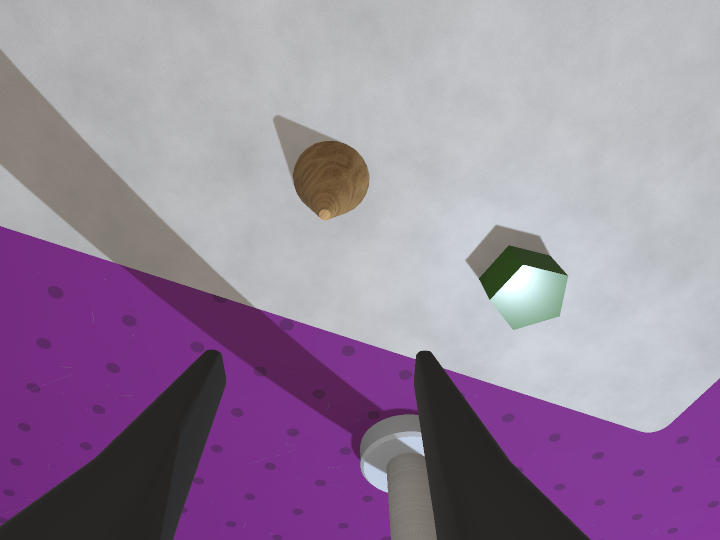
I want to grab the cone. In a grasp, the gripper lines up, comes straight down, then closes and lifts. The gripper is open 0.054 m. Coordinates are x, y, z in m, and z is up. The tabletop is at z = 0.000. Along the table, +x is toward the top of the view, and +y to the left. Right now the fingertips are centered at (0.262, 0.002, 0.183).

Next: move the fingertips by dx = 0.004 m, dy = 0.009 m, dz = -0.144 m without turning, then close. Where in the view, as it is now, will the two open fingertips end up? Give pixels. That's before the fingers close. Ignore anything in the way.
(275, 191) and (369, 192)

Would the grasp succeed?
Yes.

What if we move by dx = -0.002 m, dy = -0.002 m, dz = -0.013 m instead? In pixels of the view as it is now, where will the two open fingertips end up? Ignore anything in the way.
(242, 342) and (414, 343)

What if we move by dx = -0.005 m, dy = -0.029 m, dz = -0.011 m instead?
(329, 354) and (502, 355)
